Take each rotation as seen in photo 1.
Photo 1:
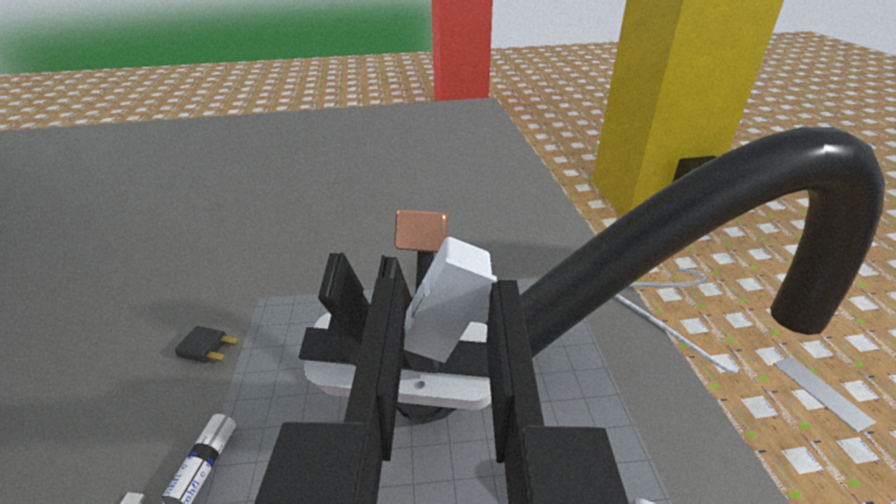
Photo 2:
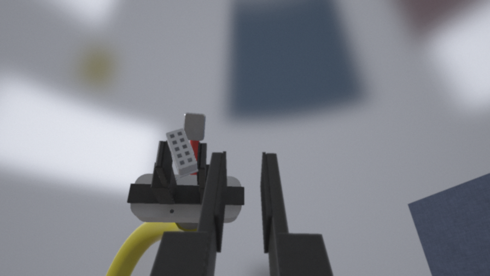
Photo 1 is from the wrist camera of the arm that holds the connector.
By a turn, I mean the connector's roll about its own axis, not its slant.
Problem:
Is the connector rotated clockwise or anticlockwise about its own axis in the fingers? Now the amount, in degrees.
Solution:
clockwise, 24°

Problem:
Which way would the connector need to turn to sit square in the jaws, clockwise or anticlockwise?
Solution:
anticlockwise
